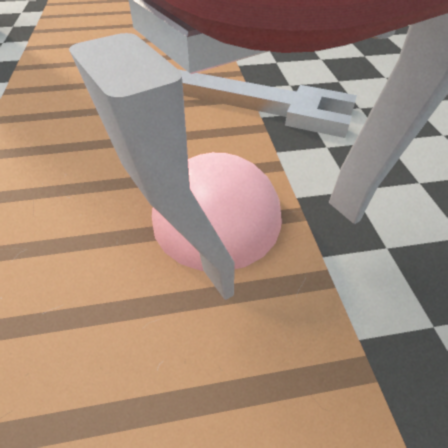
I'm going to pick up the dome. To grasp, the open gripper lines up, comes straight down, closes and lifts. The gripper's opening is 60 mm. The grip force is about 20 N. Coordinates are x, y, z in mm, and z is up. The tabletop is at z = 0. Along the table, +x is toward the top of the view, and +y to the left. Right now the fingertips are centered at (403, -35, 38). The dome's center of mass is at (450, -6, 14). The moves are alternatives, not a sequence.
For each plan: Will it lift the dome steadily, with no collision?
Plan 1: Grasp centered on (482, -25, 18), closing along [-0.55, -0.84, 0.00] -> No
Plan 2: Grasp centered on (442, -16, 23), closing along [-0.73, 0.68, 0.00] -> No
